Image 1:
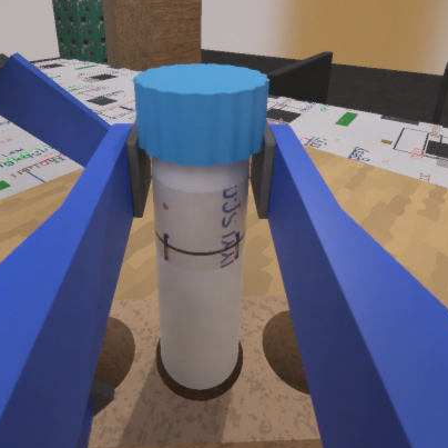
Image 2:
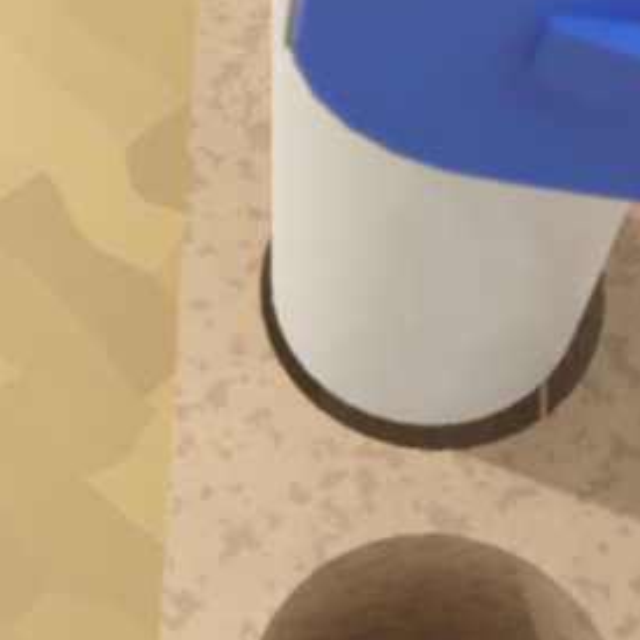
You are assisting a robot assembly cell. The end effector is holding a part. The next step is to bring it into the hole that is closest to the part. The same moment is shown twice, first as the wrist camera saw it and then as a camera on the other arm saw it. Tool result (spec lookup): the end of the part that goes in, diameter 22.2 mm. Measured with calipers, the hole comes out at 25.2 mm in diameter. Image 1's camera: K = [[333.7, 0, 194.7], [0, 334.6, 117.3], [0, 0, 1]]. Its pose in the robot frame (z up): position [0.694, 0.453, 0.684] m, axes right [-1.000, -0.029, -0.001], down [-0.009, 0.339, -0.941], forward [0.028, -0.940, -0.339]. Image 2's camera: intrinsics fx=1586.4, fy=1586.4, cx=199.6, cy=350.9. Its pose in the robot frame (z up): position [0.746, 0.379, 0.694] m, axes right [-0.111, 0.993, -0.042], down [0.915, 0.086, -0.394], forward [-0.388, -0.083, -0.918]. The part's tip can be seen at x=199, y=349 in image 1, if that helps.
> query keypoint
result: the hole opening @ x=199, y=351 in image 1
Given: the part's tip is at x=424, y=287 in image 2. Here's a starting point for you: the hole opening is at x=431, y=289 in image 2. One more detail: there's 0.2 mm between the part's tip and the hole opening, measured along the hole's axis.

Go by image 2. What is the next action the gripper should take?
It's lined up and straight, so guide it straight in.
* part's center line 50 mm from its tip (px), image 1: x=200, y=201
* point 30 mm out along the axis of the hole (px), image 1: x=199, y=269
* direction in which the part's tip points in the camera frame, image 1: [0.00, 0.94, 0.34]
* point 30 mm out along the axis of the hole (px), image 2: x=480, y=58
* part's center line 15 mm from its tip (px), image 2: x=444, y=186
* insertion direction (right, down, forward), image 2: [0.04, 0.39, 0.92]
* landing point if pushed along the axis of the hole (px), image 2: x=424, y=288
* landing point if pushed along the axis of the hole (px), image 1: x=199, y=349
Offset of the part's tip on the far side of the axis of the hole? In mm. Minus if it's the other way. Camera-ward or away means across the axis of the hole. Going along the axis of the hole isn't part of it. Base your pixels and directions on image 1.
0
